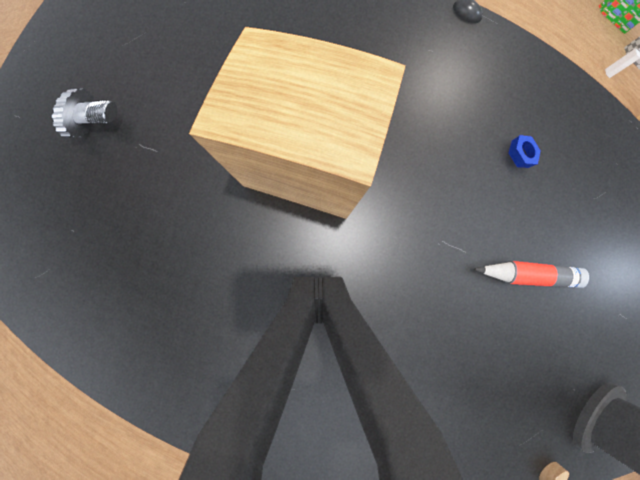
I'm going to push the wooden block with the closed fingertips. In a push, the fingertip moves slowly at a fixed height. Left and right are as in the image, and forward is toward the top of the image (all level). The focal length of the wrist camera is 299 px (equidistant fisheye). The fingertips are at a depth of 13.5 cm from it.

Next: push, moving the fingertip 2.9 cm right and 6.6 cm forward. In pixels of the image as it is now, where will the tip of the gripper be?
[377, 150]

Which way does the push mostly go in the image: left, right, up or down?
up

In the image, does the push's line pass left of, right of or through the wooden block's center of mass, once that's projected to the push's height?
Right of it

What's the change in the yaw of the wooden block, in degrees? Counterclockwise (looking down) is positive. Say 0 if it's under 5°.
26

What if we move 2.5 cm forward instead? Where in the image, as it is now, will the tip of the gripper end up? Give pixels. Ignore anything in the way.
[318, 234]

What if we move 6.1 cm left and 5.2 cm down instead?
[224, 279]

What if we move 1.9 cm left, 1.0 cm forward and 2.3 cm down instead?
[283, 266]

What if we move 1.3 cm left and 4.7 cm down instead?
[297, 281]

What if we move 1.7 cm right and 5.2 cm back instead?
[352, 392]

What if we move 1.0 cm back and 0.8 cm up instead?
[318, 314]

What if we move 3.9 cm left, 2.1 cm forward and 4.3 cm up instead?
[201, 236]

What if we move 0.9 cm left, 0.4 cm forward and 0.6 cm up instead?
[296, 282]
